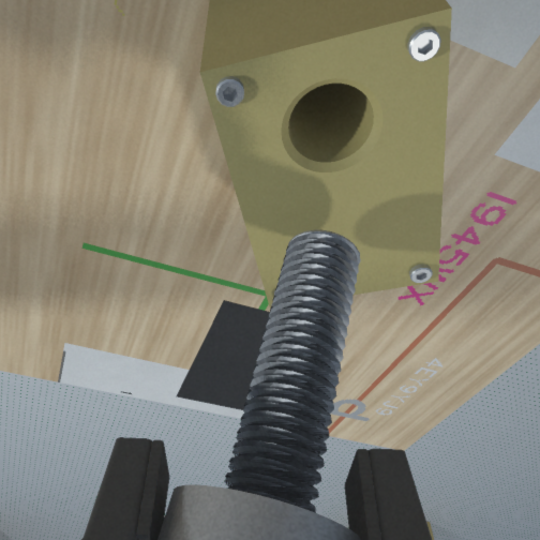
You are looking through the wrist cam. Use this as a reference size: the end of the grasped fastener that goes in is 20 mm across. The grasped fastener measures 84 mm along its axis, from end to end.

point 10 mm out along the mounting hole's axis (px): (336, 151)
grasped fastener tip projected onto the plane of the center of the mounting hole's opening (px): (319, 224)
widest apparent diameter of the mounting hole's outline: 89 px
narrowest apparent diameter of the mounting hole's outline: 76 px
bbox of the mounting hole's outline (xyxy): [288, 86, 374, 166]
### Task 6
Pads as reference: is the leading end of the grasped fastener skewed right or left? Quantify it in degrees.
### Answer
12° right
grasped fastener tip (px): (323, 253)
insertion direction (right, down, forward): [0.01, -0.74, 0.67]
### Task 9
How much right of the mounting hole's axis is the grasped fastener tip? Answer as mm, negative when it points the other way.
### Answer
-7.4
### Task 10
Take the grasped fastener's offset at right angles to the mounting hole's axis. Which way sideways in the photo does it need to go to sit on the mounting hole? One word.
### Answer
right
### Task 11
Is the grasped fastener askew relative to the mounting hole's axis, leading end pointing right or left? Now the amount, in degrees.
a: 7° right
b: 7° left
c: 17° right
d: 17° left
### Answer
c
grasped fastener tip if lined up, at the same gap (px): (337, 156)
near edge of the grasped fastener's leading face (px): (317, 229)
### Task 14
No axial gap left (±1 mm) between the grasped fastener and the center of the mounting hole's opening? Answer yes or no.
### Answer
no
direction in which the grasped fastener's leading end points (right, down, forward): [0.26, -0.83, 0.50]
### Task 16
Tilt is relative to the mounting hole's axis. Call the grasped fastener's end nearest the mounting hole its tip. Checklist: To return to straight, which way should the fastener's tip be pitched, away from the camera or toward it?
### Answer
The tip should be pitched 7° away from the camera.
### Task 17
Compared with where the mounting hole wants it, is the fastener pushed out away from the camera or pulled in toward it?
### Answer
Pushed out
